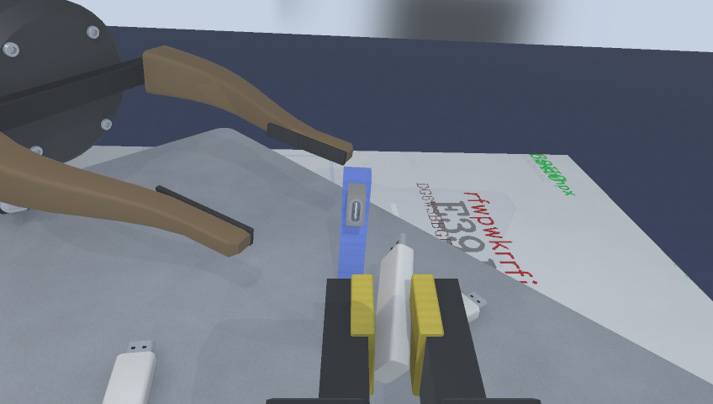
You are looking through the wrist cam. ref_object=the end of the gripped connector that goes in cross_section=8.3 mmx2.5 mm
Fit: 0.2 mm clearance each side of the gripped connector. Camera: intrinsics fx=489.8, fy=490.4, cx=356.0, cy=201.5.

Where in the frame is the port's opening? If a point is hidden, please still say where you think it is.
(355, 211)

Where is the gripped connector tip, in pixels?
(398, 239)

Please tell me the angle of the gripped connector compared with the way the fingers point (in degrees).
10°

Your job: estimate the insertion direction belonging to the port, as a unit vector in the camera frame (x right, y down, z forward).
[0.01, -0.53, 0.85]

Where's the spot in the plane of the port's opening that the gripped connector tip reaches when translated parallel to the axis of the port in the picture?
(396, 223)

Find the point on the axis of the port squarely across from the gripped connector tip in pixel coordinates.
(355, 227)

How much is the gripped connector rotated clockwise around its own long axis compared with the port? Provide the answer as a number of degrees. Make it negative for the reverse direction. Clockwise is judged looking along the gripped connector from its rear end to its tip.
27

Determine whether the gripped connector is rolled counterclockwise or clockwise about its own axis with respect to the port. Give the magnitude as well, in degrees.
clockwise, 27°

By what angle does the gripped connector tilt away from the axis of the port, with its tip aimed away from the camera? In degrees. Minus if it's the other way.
-11

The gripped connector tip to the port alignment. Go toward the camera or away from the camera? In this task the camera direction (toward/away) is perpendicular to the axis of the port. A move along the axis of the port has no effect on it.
toward

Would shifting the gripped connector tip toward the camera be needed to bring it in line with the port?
yes

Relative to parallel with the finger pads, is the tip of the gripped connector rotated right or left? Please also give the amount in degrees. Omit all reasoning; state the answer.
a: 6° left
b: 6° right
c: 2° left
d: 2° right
b

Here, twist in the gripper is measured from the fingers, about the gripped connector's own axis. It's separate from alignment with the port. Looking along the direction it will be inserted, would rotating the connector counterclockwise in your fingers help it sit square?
Yes

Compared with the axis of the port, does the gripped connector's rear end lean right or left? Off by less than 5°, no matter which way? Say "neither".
left

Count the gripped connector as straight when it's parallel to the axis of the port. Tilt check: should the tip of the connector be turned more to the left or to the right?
left
